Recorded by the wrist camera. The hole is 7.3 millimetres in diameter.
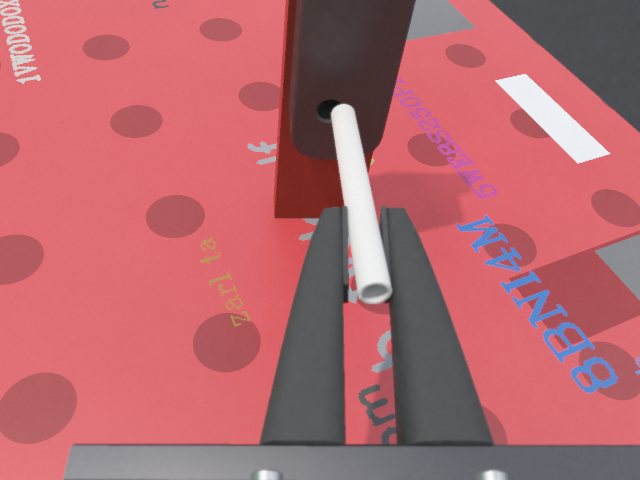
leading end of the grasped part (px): (343, 114)
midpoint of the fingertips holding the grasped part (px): (363, 216)
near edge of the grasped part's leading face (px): (341, 104)
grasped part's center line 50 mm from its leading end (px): (365, 238)
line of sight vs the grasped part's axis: 31°
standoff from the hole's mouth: 10.0 mm
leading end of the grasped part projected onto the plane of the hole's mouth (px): (339, 92)
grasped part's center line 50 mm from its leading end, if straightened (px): (367, 261)
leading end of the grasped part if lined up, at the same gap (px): (333, 134)
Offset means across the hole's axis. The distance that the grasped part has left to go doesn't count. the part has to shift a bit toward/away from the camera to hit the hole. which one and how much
away, 6.2 mm
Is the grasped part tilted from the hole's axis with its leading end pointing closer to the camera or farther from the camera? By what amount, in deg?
farther, 9°
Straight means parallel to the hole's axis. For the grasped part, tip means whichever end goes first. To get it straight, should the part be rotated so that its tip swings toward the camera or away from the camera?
Toward the camera
